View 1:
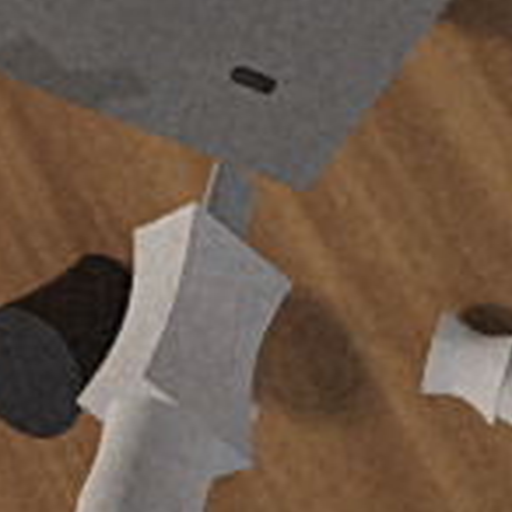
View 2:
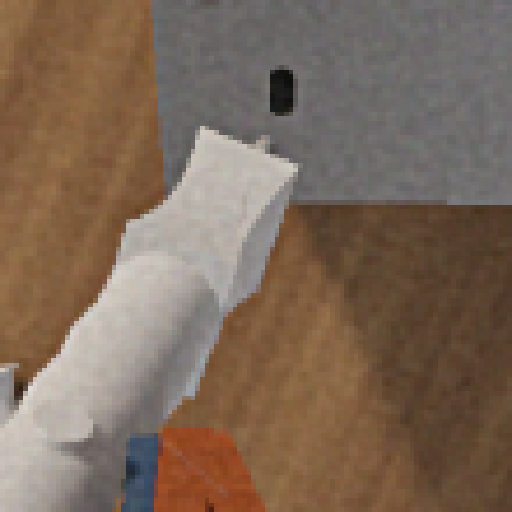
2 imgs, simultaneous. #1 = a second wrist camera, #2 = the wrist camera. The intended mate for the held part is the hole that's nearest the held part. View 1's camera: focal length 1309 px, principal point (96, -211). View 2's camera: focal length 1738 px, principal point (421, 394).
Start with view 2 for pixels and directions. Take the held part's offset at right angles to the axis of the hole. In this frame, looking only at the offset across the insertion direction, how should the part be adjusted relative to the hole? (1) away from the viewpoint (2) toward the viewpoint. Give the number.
1

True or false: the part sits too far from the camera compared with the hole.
False

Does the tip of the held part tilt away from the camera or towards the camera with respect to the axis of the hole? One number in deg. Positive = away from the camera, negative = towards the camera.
12

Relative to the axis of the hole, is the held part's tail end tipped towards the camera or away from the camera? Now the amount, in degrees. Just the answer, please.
Towards, 12°

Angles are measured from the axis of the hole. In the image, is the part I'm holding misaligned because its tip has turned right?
Yes

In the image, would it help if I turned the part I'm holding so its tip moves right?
No
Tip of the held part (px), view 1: (235, 175)
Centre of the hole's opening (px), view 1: (253, 80)
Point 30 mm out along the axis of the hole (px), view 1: (291, 306)
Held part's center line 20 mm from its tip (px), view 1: (184, 358)
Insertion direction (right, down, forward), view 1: [0.00, -0.45, 0.89]
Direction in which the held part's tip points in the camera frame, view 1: [0.30, -0.54, 0.79]
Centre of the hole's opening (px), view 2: (281, 92)
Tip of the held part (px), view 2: (262, 161)
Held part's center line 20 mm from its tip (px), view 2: (190, 269)
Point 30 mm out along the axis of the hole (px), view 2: (278, 311)
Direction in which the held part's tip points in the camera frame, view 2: [0.20, -0.52, 0.83]
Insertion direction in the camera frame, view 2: [-0.05, -0.71, 0.71]
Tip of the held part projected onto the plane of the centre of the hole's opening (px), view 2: (265, 66)
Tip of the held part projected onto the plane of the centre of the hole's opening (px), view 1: (223, 80)
